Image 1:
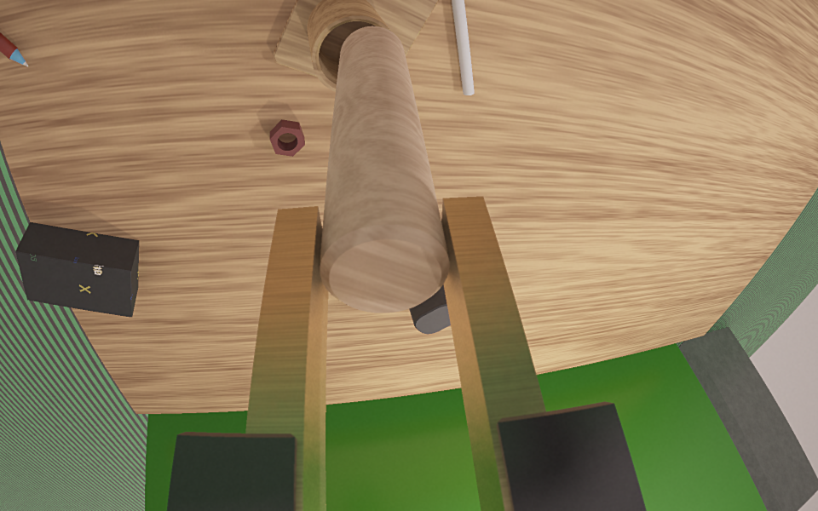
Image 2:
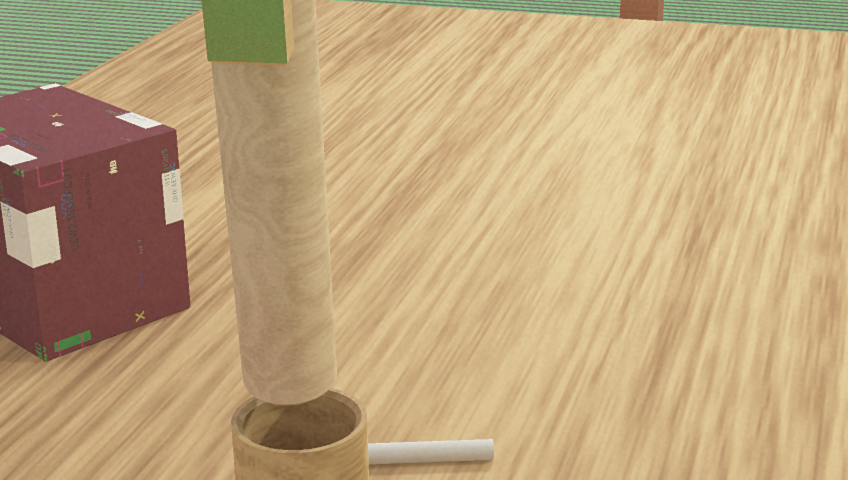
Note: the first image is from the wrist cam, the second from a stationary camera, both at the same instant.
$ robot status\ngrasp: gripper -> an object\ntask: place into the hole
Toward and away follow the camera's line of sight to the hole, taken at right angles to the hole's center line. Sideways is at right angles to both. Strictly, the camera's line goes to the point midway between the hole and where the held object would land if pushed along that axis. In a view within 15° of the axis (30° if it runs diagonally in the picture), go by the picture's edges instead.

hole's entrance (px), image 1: (355, 56)
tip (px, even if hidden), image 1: (372, 54)
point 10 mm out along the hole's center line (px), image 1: (358, 64)
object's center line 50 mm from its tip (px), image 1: (374, 106)
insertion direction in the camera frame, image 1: [-0.23, -0.70, 0.68]
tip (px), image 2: (290, 380)
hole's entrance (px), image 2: (299, 417)
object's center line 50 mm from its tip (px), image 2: (278, 233)
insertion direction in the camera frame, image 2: [0.01, 0.92, 0.39]
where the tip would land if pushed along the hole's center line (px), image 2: (291, 406)
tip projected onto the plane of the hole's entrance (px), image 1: (369, 48)
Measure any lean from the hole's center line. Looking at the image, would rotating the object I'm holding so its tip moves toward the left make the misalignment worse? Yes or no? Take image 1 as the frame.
No
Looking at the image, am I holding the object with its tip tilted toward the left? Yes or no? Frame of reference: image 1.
No
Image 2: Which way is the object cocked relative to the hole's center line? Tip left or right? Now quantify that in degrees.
right, 1 degree
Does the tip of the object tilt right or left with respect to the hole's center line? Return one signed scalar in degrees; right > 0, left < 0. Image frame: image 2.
1
